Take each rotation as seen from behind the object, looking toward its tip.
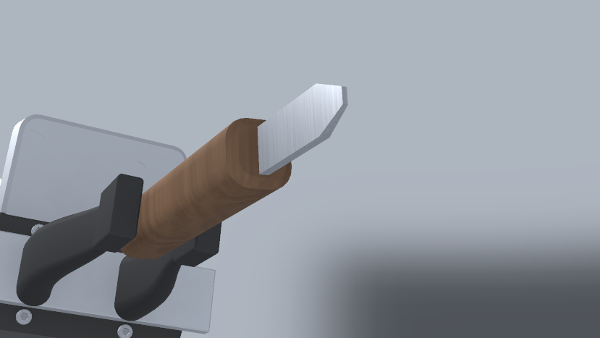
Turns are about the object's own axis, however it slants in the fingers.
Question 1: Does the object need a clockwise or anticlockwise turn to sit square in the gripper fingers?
anticlockwise
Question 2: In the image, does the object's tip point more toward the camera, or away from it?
toward
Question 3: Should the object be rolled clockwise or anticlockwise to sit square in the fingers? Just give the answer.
anticlockwise
